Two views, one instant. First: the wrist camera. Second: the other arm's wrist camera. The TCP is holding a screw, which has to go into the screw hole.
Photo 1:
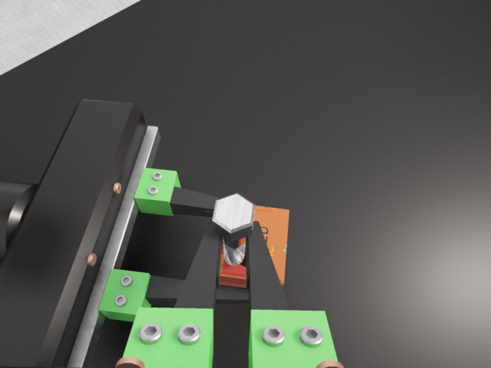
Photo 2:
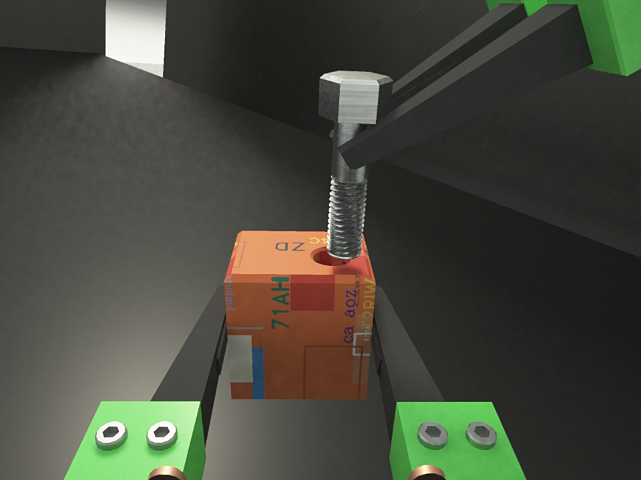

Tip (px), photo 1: (234, 256)
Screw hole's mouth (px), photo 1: (247, 255)
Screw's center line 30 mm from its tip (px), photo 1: (234, 223)
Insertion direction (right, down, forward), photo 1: [-0.03, 0.53, 0.85]
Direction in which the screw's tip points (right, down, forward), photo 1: [-0.02, 0.52, 0.86]
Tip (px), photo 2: (343, 252)
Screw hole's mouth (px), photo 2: (332, 255)
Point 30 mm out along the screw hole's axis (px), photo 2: (337, 131)
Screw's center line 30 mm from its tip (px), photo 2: (353, 120)
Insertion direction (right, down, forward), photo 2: [-0.02, 0.90, 0.43]
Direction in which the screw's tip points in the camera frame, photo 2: [-0.04, 0.90, 0.44]
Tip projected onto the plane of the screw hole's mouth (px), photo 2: (343, 266)
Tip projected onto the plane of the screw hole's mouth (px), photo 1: (234, 259)
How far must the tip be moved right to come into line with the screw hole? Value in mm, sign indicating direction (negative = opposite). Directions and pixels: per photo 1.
5.4
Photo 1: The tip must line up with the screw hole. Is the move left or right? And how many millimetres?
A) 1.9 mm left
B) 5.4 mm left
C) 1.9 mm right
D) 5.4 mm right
D
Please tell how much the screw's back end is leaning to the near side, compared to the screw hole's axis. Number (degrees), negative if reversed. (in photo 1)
1
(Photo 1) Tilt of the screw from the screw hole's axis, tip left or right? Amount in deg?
Right, 1°
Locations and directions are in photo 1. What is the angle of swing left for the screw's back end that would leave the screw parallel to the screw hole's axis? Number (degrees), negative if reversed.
-1
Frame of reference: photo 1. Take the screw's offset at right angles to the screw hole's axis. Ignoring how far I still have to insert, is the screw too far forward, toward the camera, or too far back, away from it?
It's too far forward.
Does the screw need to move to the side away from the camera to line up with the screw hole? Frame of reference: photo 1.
Yes
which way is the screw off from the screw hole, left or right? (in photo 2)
right
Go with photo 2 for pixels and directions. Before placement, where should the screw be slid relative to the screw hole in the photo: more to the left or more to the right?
It should be slid more to the left.
